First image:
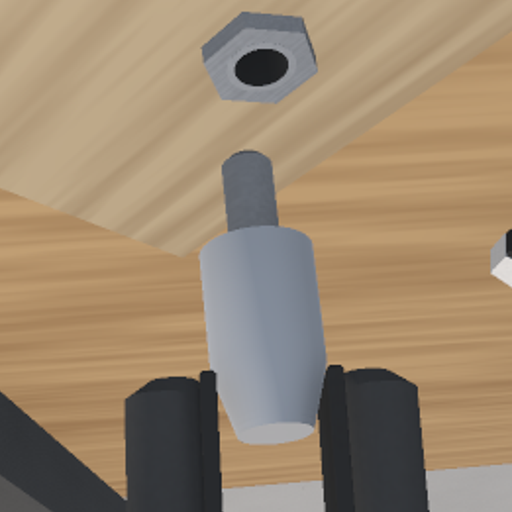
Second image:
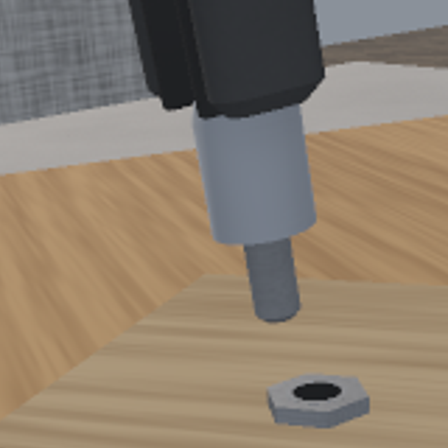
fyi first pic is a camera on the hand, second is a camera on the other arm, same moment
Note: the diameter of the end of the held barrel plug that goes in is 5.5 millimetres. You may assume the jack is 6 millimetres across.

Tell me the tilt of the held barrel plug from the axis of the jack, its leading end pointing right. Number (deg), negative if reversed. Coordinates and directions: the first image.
+1

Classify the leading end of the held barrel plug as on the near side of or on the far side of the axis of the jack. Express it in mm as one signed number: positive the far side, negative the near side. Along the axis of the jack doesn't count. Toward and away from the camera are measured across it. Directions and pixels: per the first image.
+3.0

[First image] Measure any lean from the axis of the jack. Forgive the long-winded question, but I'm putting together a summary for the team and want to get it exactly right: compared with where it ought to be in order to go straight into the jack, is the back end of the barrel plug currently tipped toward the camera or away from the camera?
Away

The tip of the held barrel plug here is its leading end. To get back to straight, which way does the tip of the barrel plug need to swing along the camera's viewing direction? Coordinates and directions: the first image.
Away from the camera

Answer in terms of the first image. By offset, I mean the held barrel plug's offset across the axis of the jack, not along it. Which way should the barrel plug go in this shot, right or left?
It should go right.
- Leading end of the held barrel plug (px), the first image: (245, 159)
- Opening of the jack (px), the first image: (261, 67)
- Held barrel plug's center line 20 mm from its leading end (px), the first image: (264, 331)
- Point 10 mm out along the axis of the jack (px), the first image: (272, 144)
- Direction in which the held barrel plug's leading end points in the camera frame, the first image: [-0.10, -0.96, 0.25]
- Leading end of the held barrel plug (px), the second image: (279, 317)
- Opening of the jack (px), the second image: (316, 391)
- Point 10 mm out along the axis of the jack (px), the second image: (313, 312)
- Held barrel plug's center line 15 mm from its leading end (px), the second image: (258, 193)
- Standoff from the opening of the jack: 9.3 mm
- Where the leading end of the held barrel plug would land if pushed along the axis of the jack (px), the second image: (282, 389)
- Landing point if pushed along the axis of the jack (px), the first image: (236, 90)
